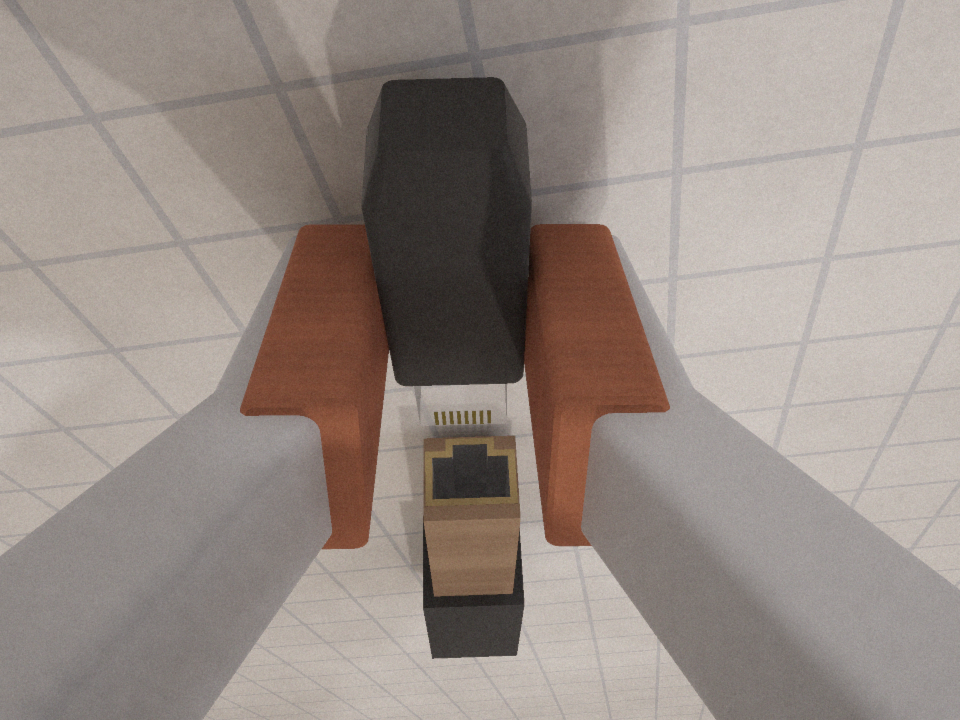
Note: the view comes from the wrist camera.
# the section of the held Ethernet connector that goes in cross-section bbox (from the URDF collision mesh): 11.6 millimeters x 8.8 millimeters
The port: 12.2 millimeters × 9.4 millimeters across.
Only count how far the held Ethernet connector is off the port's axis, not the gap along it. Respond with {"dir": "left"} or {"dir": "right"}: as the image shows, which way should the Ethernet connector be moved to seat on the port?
{"dir": "right"}
